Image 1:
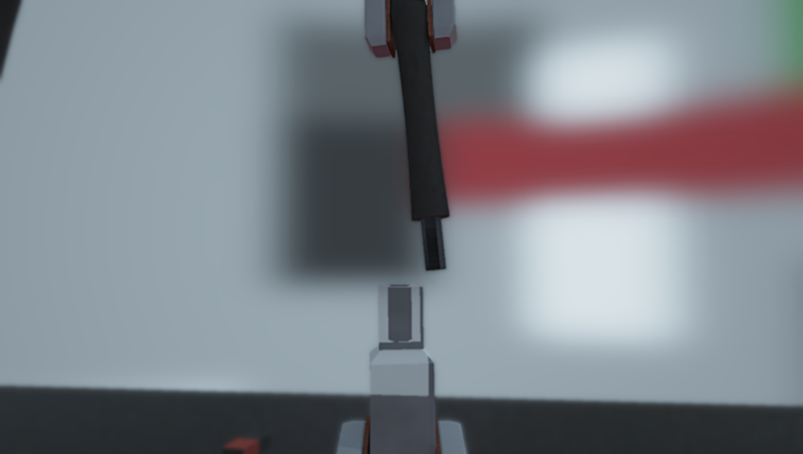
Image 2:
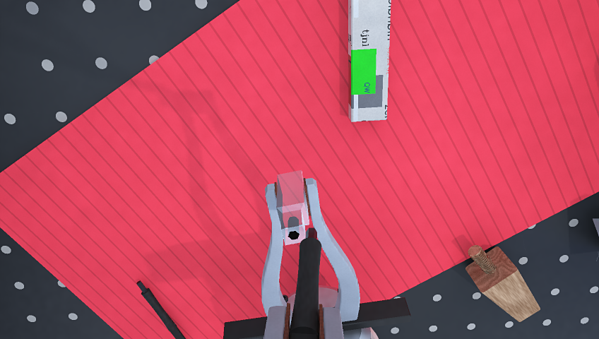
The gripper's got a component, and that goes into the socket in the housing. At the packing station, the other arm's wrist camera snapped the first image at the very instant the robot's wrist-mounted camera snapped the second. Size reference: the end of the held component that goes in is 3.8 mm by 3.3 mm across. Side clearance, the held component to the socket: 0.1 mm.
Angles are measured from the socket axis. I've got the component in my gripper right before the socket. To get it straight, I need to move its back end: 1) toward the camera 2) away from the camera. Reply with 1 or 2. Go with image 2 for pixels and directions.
2
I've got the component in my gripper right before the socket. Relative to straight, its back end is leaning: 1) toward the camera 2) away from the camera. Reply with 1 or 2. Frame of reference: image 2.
1
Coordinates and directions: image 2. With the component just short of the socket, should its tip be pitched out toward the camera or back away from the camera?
Out toward the camera
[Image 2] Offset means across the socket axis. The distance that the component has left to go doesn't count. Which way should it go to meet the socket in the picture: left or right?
Left
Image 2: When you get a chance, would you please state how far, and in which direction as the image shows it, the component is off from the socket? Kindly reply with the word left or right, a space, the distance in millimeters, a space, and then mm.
right 6.1 mm
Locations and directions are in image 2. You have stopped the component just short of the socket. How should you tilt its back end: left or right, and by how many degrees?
Right, 5°
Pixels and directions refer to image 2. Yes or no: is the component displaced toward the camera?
Yes
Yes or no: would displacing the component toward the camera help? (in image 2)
No
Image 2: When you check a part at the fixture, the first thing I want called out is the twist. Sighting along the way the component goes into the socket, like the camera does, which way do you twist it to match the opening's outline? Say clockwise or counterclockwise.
counterclockwise
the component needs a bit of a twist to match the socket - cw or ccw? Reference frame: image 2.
ccw
